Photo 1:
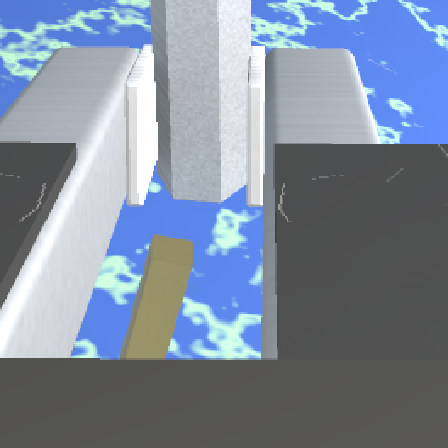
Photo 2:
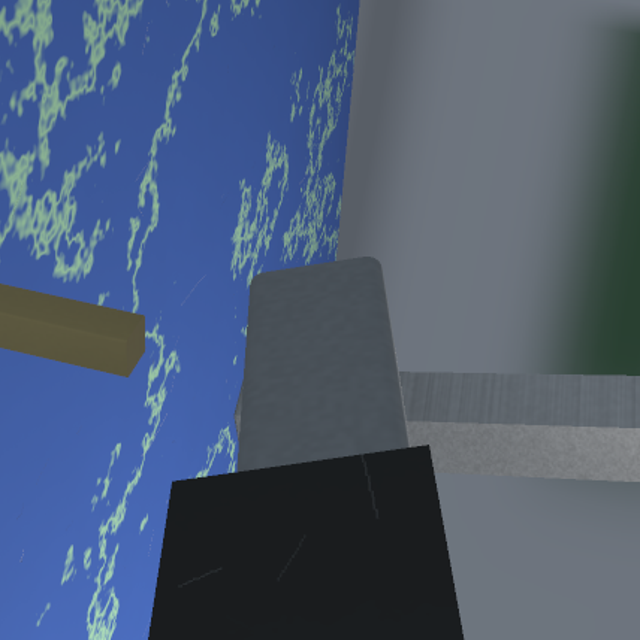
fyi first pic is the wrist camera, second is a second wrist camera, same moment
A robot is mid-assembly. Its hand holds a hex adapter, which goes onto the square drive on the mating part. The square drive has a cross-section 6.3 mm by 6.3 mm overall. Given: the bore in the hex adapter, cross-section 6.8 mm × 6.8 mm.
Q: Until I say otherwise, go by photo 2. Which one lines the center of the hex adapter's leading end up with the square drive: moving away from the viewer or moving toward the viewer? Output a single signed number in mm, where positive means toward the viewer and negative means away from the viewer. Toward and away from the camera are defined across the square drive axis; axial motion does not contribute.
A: -5.4

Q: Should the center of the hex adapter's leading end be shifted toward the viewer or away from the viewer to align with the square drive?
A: Away

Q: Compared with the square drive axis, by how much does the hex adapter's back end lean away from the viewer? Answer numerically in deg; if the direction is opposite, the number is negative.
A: -10

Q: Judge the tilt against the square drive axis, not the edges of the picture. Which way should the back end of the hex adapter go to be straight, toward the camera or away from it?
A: Away from the camera, by 10°.

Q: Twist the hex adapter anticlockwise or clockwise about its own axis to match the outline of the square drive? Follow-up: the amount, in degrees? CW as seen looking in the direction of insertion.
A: Clockwise, 20 deg

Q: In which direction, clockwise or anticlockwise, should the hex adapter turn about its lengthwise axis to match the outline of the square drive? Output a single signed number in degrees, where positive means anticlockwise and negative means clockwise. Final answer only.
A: -20

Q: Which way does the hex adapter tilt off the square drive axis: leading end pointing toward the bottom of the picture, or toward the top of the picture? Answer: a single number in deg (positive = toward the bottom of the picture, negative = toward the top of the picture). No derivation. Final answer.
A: 11

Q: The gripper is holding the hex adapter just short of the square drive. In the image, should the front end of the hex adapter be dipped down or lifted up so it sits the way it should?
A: up
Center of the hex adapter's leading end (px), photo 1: (204, 178)
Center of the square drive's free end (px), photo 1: (172, 250)
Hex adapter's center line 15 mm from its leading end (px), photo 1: (202, 85)
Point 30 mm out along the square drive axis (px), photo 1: (219, 82)
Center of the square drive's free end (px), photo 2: (136, 346)
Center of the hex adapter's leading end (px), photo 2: (252, 416)
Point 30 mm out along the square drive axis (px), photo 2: (353, 395)
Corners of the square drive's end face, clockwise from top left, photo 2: (144, 313), (145, 350), (127, 379), (126, 341)
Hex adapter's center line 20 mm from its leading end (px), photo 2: (408, 421)
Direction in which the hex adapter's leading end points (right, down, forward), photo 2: [-0.94, 0.03, 0.33]
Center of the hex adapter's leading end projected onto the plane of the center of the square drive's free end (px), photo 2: (113, 383)
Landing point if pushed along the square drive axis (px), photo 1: (174, 282)

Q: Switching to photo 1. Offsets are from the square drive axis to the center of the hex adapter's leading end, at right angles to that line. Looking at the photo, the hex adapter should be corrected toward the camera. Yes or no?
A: No
